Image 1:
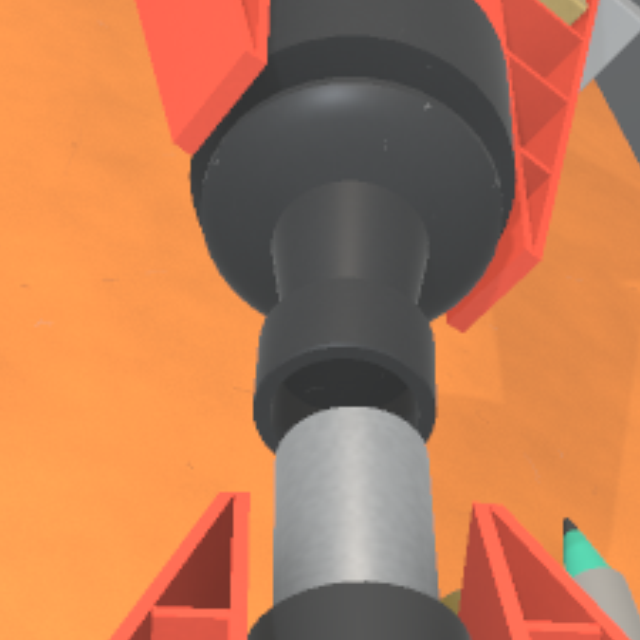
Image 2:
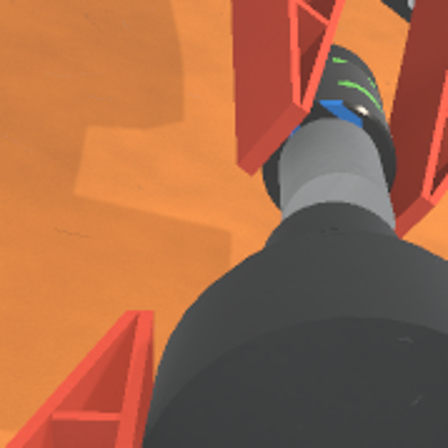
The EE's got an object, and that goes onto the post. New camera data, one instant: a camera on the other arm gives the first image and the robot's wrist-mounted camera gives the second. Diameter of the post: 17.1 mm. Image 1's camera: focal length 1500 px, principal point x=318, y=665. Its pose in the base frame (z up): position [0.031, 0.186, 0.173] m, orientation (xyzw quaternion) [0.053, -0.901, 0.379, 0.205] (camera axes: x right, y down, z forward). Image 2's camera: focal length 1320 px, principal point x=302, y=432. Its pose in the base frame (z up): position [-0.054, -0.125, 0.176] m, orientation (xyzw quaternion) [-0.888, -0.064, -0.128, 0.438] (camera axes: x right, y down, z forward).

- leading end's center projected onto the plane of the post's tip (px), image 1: x=346, y=483
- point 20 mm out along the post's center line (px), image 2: x=347, y=280
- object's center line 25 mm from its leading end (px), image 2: x=338, y=344
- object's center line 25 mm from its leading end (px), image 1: x=348, y=281
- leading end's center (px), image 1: x=344, y=416
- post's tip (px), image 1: x=351, y=464
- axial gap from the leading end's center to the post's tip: 11.0 mm
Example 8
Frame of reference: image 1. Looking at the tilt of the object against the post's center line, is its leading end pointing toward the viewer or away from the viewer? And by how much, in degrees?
0.3° away
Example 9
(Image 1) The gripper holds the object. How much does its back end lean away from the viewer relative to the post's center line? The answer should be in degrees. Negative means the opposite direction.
-0.3
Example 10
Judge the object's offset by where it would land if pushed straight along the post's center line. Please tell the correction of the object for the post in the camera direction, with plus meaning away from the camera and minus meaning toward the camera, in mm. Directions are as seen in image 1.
-2.9 mm
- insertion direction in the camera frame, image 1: [0.01, 0.79, -0.62]
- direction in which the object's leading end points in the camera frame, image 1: [-0.03, 0.79, -0.61]
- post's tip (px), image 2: x=338, y=227
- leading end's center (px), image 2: x=332, y=272
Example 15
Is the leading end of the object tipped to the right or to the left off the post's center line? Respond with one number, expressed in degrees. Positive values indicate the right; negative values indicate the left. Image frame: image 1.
-2.4
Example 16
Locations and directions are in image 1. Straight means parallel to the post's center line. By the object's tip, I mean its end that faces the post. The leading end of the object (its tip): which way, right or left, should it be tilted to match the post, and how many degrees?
Right, 2.4°
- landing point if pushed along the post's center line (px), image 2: x=328, y=243
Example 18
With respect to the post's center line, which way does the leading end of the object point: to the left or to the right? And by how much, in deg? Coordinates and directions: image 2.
1.3° right
